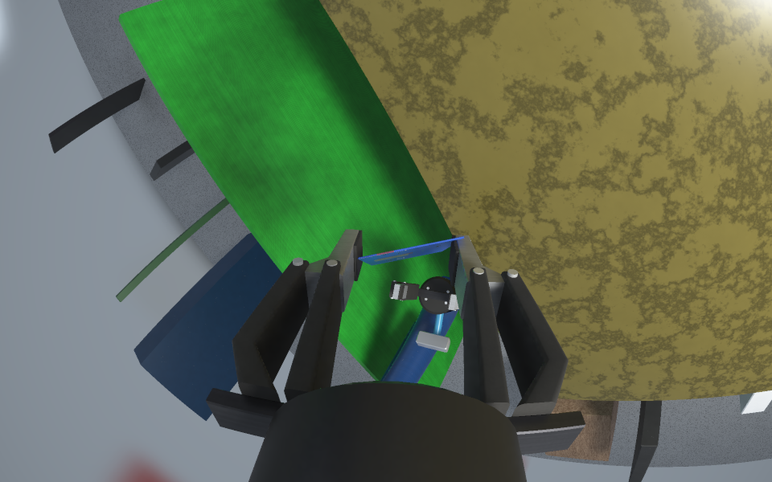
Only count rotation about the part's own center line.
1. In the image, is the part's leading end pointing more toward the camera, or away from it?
away
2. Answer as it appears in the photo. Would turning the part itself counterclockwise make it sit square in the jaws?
no
